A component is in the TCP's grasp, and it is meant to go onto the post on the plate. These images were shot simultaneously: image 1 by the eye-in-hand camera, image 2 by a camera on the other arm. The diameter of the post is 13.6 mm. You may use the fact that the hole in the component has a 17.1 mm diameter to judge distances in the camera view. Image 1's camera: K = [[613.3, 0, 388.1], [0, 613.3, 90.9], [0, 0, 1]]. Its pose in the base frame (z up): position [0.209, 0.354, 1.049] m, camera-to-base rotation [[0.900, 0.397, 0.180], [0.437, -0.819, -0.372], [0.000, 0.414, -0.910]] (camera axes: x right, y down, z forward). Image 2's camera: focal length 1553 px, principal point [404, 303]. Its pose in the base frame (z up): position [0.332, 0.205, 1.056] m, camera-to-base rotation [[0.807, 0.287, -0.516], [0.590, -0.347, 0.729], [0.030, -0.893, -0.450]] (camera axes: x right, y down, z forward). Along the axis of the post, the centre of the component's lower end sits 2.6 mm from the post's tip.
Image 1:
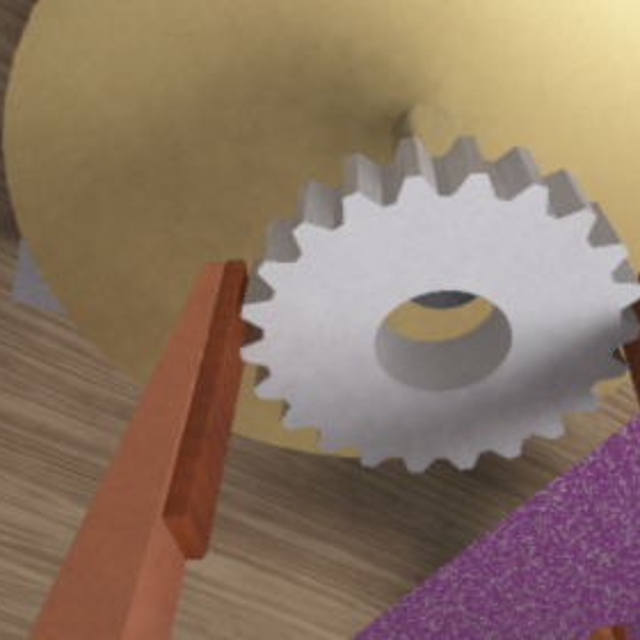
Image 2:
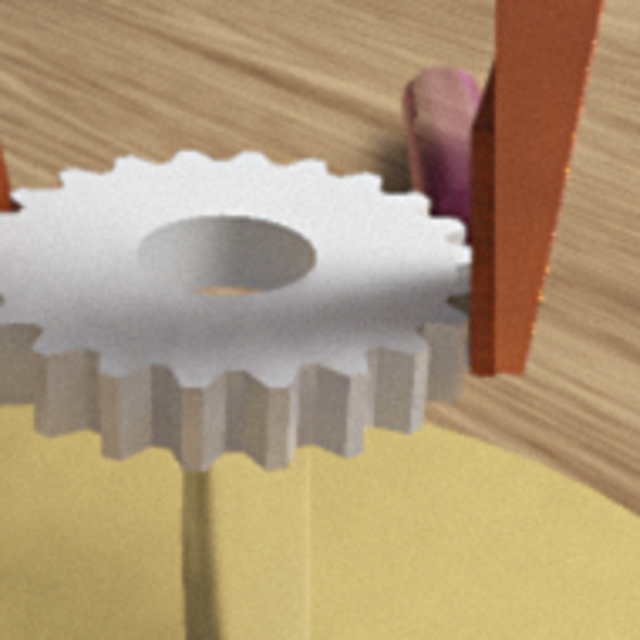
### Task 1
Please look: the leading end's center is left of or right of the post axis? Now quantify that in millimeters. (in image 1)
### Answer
1 mm left
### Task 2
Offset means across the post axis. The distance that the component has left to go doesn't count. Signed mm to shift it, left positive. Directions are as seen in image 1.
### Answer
-1 mm
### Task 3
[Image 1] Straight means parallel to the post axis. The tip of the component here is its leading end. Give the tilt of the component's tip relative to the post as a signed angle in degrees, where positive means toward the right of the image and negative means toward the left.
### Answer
-3°
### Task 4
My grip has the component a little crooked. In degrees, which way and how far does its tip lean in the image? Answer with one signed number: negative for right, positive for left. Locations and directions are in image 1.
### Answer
3°
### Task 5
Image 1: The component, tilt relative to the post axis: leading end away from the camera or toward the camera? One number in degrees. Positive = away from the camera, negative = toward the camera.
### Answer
-1
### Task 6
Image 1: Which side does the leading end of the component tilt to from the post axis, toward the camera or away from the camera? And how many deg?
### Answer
1° toward
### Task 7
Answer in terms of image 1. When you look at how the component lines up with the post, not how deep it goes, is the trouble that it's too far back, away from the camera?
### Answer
Yes
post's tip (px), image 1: [442, 271]
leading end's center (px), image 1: [435, 294]
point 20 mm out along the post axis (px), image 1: [457, 398]
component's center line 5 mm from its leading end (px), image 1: [440, 323]
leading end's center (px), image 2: [225, 328]
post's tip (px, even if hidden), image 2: [241, 345]
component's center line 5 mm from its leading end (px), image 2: [226, 282]
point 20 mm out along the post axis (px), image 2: [238, 156]
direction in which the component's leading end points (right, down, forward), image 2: [-0.07, 0.88, 0.47]
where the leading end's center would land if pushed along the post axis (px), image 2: [226, 351]
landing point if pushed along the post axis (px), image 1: [434, 281]
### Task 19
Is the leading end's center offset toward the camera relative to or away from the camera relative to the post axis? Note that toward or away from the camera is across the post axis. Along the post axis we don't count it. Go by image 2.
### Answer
toward
